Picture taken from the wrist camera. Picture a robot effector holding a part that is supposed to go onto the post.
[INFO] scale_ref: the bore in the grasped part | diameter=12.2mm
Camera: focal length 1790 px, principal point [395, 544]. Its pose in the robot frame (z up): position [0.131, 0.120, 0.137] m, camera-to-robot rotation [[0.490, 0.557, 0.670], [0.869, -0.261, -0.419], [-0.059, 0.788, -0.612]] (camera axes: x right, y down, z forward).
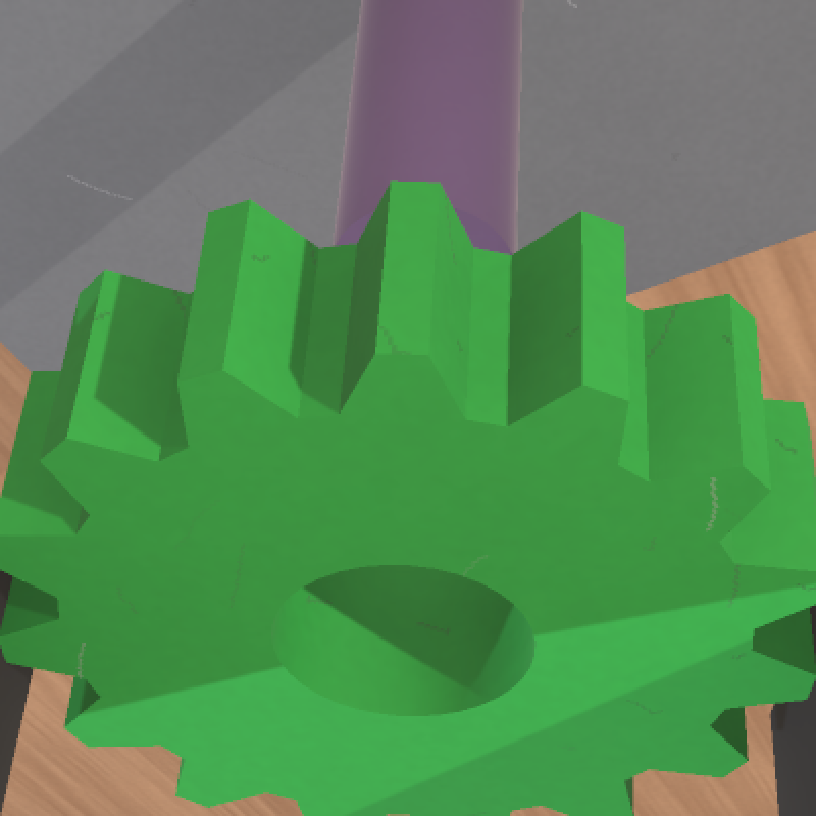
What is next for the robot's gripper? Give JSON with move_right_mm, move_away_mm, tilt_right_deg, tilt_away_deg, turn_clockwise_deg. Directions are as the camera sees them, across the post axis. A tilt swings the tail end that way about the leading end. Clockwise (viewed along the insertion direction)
{"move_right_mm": -0.3, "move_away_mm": 5.2, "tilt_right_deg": 0, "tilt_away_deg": 0, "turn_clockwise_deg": 0}
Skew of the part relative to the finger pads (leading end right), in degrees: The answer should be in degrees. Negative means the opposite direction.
0
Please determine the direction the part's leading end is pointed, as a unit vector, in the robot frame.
[0.00, 0.00, -1.00]
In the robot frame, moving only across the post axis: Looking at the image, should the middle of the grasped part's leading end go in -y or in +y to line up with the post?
-y
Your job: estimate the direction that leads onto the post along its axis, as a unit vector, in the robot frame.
[0.00, 0.00, -1.00]
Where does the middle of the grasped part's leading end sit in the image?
[414, 482]
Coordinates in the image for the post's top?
[422, 273]
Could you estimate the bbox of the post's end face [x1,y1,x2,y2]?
[330, 202, 515, 339]
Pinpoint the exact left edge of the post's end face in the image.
[330, 267]
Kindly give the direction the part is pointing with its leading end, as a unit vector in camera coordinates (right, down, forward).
[0.06, -0.79, 0.61]
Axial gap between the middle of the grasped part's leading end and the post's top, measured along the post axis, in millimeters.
20.2 mm
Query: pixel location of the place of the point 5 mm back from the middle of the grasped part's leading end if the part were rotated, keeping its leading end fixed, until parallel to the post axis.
[408, 562]
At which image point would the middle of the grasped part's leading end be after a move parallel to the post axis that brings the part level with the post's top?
[433, 206]
